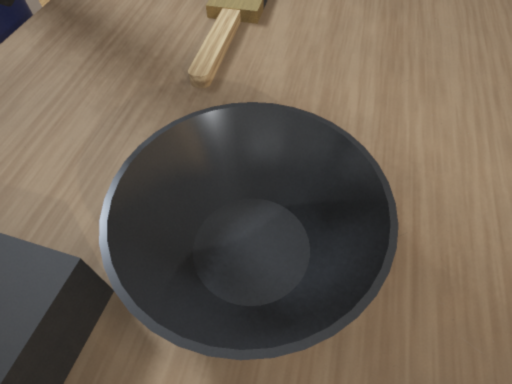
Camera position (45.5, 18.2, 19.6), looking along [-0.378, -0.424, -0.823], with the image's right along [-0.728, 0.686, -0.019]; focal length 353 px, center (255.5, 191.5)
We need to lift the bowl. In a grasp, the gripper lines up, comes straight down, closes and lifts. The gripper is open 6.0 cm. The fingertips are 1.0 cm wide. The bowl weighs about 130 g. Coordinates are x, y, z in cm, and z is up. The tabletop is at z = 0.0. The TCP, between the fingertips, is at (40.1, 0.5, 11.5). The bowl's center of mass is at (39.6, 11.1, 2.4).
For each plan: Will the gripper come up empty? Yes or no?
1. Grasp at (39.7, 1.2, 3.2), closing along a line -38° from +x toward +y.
Yes
